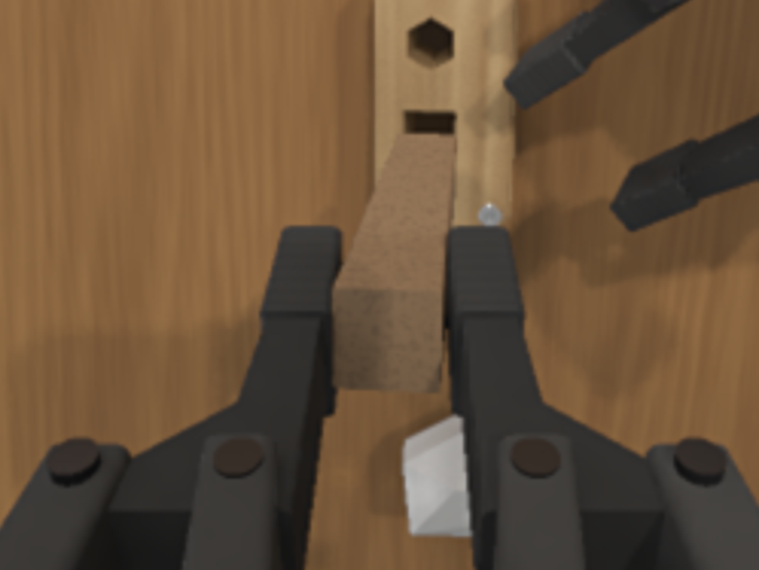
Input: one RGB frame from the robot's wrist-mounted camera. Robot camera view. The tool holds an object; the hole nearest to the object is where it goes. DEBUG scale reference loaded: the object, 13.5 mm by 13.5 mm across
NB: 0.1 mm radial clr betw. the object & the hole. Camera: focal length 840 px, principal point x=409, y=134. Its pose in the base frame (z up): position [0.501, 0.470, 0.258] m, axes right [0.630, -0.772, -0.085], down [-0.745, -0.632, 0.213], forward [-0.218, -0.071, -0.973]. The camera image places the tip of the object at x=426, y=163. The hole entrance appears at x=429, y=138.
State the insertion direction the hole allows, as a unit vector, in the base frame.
[0.00, 0.00, -1.00]
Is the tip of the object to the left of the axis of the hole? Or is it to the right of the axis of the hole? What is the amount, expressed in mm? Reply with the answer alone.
right, 1.1 mm
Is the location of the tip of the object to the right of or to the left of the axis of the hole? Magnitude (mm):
right, 1.1 mm
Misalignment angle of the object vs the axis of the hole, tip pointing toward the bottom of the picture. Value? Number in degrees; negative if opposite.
0
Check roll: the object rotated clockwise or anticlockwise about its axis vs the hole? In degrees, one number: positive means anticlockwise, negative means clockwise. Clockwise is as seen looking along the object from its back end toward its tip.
0
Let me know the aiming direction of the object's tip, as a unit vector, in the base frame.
[-0.01, 0.01, -1.00]
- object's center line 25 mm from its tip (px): x=419, y=194
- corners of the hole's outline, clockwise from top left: x=403, y=112, x=456, y=113, x=455, y=165, x=403, y=163
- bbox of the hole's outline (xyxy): [403, 112, 456, 165]
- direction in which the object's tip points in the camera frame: [0.07, -0.21, 0.98]
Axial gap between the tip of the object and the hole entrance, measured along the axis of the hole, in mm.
Hard to tell from nearly end-on: probably 15 to 38 mm. A side view would help.
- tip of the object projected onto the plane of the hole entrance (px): x=433, y=136
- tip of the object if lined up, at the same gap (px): x=421, y=165
